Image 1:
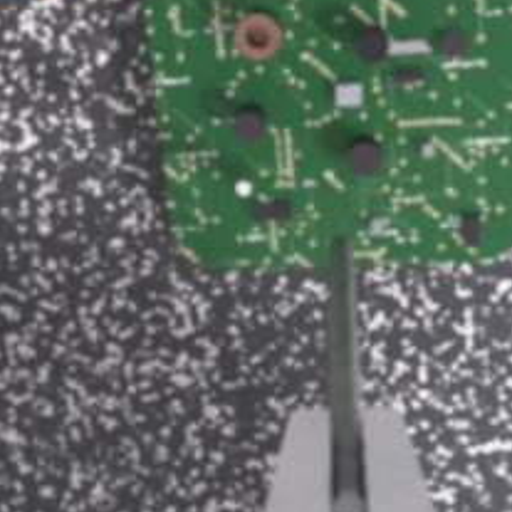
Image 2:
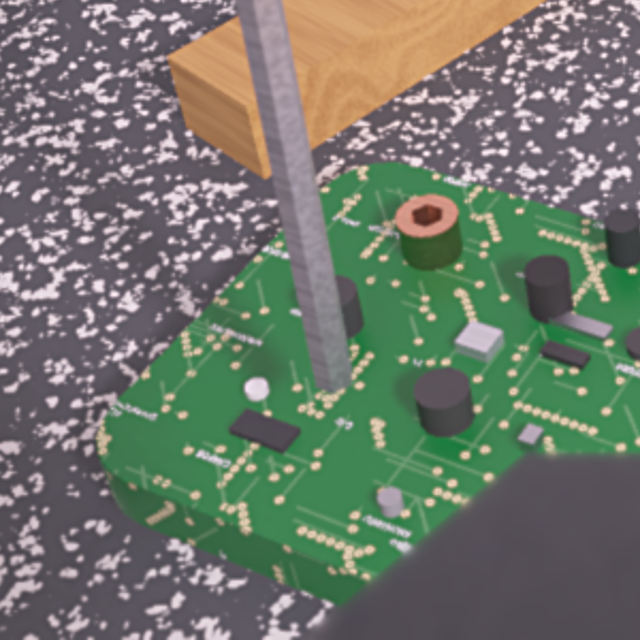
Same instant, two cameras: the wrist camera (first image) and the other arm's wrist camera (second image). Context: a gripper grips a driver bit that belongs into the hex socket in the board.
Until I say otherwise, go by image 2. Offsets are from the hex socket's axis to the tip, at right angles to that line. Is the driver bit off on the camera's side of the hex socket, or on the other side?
the camera's side

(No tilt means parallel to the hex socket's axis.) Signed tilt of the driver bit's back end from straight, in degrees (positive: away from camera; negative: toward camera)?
-1.5°

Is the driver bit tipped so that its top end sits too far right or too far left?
right

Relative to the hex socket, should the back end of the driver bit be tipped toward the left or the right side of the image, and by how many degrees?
Toward the left side, 1.7 degrees
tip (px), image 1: [340, 244]
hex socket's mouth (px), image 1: [257, 36]
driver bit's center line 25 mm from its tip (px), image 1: [342, 301]
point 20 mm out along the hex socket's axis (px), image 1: [246, 61]
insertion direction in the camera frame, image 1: [0.12, -0.37, 0.92]
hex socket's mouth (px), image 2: [426, 215]
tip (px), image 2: [334, 380]
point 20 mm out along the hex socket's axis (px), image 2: [407, 111]
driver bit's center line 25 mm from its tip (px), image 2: [306, 237]
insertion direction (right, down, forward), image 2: [0.04, 0.78, 0.63]
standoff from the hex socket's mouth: 11.1 mm
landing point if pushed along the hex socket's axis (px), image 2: [349, 439]
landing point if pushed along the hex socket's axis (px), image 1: [342, 223]

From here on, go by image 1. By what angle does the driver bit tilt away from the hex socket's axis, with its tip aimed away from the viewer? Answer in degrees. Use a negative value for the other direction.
0.5

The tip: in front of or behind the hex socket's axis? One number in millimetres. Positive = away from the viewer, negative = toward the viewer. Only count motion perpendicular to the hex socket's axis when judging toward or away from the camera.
36.7
